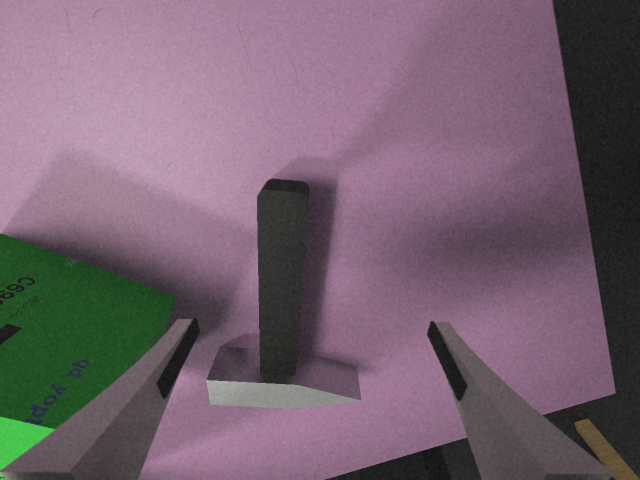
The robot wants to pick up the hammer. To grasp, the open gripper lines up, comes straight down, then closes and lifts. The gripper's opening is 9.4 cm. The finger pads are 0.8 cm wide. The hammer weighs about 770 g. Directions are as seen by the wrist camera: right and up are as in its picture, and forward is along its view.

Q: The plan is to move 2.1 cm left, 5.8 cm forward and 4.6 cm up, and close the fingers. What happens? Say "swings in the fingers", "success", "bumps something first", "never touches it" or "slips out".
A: swings in the fingers
